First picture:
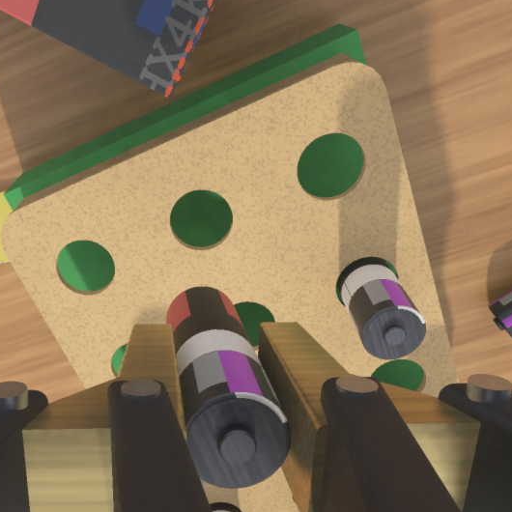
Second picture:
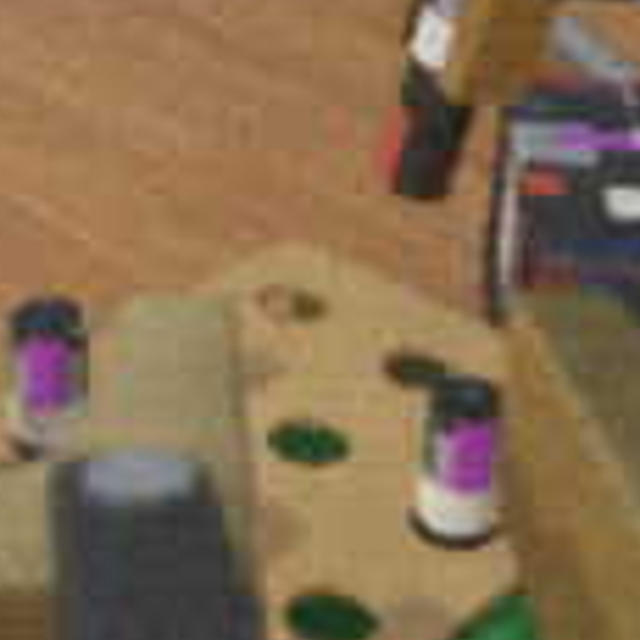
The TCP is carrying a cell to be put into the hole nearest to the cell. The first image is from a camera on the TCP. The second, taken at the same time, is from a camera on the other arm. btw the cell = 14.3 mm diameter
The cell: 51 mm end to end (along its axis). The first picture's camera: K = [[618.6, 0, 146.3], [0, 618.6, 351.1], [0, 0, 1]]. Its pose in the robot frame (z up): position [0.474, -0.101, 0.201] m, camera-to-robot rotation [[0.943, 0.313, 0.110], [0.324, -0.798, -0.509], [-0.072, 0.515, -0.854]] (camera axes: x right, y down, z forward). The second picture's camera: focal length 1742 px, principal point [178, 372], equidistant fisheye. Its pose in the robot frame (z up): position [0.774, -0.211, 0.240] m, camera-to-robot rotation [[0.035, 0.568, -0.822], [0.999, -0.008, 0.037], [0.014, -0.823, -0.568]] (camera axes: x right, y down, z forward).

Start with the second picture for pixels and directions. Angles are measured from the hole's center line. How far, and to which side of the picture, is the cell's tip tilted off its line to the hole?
11° to the left

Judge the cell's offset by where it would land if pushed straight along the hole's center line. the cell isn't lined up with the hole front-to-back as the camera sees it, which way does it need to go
back, away from the camera

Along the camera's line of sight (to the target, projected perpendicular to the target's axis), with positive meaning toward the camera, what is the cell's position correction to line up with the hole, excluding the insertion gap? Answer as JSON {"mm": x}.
{"mm": -3}

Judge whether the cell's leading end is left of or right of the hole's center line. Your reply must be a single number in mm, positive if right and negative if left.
-5

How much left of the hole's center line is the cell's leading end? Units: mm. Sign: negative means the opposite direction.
5

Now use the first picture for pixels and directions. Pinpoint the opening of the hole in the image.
[201, 220]

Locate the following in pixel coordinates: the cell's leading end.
[201, 319]

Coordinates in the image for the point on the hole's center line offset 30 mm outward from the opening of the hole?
[201, 267]

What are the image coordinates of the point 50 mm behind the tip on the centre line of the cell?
[236, 443]

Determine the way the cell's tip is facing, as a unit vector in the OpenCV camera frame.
[-0.01, -0.37, 0.93]

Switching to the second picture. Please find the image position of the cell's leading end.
[412, 185]

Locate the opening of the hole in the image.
[421, 367]

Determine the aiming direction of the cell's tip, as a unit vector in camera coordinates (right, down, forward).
[-0.20, 0.80, 0.57]

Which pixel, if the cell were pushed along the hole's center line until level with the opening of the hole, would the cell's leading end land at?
[394, 374]

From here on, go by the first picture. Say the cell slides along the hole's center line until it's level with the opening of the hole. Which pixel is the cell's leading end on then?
[200, 243]

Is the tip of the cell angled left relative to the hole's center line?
Yes

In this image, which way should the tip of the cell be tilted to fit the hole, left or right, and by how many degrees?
Right, 5 degrees
